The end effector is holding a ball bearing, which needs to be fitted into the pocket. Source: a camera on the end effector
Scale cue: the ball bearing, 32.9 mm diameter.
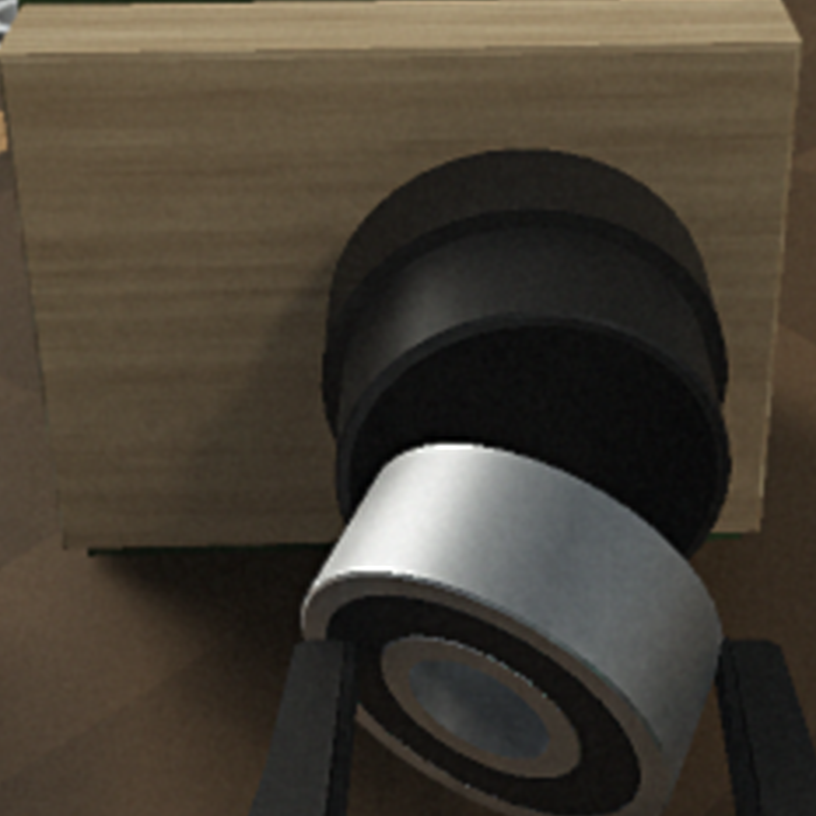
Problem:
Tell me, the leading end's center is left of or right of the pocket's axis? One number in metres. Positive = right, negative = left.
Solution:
-0.0002

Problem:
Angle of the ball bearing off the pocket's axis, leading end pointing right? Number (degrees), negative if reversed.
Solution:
27

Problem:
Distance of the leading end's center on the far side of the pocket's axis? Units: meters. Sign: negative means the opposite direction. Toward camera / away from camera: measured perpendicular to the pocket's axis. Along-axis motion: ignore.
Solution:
0.0027

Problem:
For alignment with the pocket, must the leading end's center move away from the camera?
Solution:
No

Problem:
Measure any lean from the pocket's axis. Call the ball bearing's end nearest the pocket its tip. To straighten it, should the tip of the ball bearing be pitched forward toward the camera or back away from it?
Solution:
The tip should be pitched back away from the camera.

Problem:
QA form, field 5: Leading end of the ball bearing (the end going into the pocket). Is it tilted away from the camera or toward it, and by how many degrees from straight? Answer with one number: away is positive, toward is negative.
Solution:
-13°
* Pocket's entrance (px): (533, 479)
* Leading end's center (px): (540, 577)
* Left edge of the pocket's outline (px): (349, 495)
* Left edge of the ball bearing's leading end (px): (372, 516)
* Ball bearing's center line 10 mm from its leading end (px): (492, 678)
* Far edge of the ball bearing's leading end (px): (566, 686)
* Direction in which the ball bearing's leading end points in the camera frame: [0.41, -0.57, 0.71]
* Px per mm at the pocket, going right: 11.0
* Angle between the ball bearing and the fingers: 29 degrees
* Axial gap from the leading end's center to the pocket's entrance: 0.0092 m
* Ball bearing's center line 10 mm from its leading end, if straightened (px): (548, 668)
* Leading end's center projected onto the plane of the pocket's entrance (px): (533, 503)
